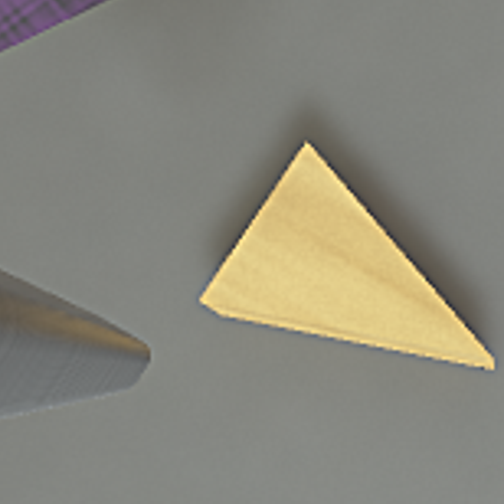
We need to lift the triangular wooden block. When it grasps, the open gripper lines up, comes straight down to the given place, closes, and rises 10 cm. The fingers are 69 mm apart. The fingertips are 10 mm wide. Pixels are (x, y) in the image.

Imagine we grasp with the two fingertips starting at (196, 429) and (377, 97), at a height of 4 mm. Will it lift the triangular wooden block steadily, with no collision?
Yes
